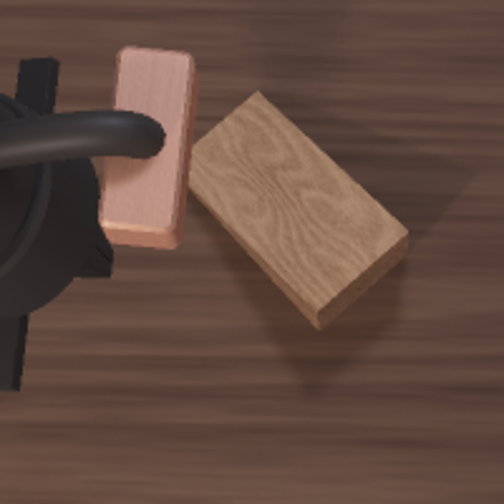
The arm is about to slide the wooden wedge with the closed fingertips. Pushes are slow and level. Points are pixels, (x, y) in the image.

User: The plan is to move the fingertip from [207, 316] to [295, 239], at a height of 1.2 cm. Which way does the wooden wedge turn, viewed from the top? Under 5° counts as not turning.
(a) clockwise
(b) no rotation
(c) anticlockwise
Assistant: b
